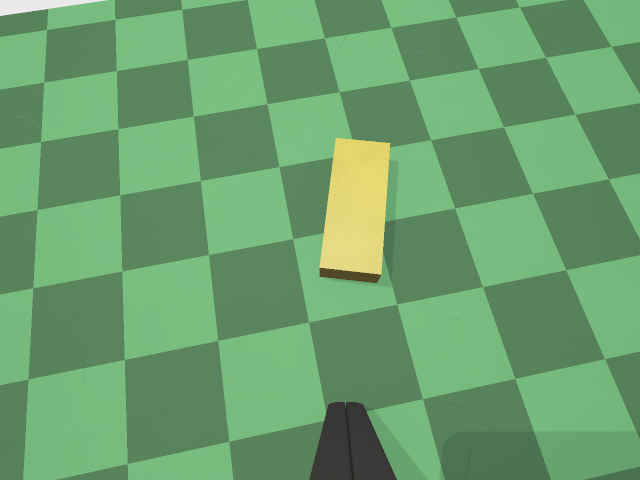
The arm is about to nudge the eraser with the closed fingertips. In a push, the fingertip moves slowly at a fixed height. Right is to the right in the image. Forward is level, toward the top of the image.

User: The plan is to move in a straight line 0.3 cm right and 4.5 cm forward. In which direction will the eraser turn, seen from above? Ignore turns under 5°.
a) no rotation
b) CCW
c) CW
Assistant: a
